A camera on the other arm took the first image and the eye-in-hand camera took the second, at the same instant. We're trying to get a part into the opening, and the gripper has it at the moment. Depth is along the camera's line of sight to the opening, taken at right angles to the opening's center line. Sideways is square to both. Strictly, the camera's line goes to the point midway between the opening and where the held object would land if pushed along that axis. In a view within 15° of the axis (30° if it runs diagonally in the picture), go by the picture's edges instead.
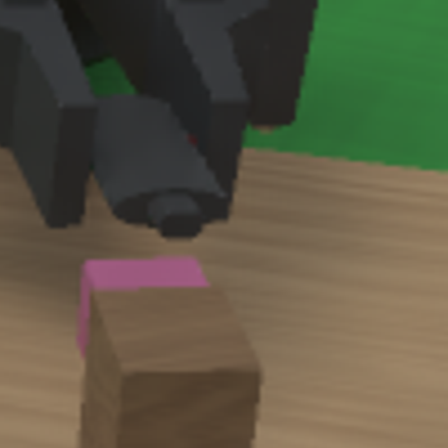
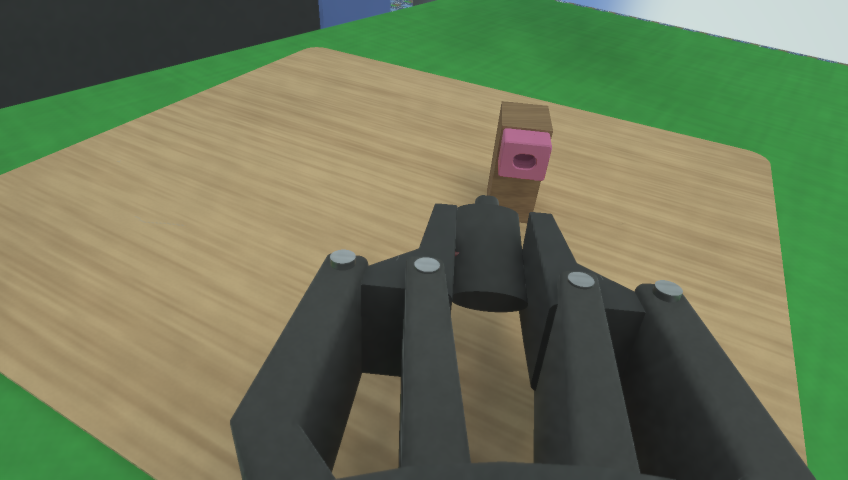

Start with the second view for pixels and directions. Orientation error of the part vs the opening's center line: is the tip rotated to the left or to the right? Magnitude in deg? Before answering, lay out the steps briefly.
Tip at x=486, y=201
30 mm back along its center line: x=488, y=275
If it were straight, that would be at x=484, y=275
The difference has a component of 3.8 px to the right
At about 4.38 px/mm, that's 3.8 / 4.38 = 0.9 mm
Its back end leans asin(0.9 / 30) = 2° that way, so its tip points to the left
So: Left, 2°
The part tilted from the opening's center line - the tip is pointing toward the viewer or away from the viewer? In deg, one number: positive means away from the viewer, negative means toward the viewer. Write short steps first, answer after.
Tip at x=486, y=201
30 mm back along its center line: x=488, y=275
If it were straight, that would be at x=484, y=275
The difference has a component of 0.9 px away from the viewer
At about 3.22 px/mm, that's 0.9 / 3.22 = 0.3 mm
Its back end leans asin(0.3 / 30) = 1° that way, so its tip points toward the viewer
So: -1
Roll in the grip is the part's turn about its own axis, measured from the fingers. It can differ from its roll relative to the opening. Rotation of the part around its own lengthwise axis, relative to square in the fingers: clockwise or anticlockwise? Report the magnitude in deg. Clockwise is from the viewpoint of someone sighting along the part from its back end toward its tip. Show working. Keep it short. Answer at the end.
Across its tip, its midline runs from x=475, y=200 to x=498, y=202
Square in the fingers, that would run from x=475, y=200 to x=498, y=202
So it's rolled about 0°
So: 0°
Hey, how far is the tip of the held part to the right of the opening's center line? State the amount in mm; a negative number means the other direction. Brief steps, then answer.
Tip at x=486, y=201, opening at x=524, y=161
Gap along the axis ≈ 22.6 mm
Pushed straight in, it lands at x=488, y=161
Its miss has a component of 36.4 px to the left
Scale that way ≈ 3.25 px/mm
Offset = 36.4 / 3.25 = 11.2 mm
So: -11.2
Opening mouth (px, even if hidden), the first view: x=136, y=301
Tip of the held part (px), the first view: x=181, y=226
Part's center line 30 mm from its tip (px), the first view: x=130, y=135
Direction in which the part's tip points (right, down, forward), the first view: [0.08, 0.45, -0.89]
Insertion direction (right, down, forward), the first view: [0.05, 0.45, -0.89]
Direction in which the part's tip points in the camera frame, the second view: [0.09, -0.63, 0.77]
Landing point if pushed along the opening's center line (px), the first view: x=221, y=307
